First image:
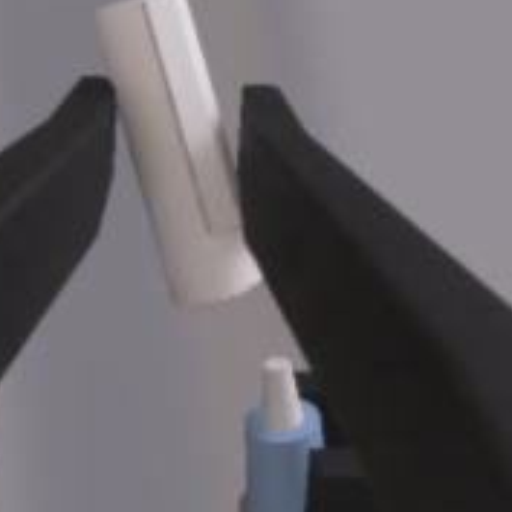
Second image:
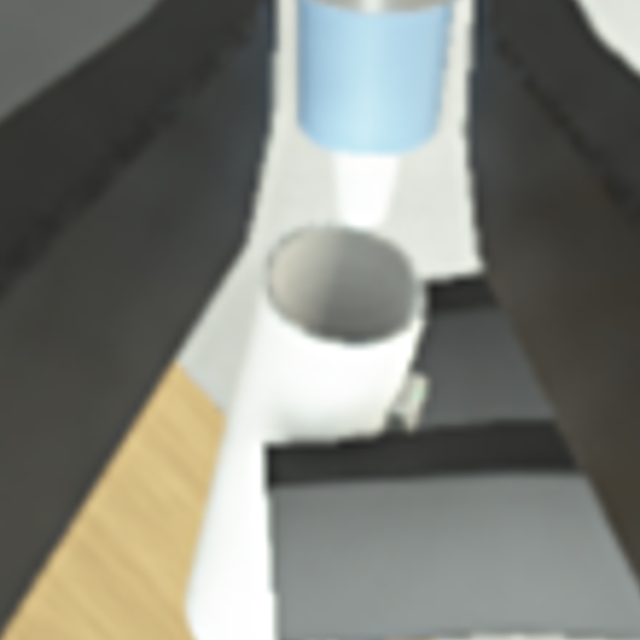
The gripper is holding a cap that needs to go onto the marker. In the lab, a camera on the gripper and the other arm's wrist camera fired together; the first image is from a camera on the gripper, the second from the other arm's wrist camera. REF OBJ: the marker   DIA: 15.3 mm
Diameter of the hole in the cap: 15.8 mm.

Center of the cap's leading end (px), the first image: [219, 287]
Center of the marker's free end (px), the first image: [277, 363]
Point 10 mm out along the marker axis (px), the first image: [273, 309]
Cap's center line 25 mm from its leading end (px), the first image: [180, 152]
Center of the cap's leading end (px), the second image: [344, 282]
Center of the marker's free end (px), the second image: [362, 212]
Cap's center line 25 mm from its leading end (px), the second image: [302, 440]
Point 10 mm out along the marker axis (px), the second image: [356, 299]
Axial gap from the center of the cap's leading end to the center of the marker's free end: 14.9 mm
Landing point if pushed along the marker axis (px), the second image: [352, 159]
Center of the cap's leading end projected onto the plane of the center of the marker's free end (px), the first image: [225, 367]
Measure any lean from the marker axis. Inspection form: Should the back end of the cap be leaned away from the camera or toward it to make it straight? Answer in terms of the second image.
The back end should be leaned 11° toward the camera.
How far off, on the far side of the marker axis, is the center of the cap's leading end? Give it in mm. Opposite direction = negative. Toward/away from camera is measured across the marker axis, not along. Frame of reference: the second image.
9.4
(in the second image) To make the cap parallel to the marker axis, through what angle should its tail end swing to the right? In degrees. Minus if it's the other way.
8
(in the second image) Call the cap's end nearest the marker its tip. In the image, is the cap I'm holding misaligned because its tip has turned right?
Yes
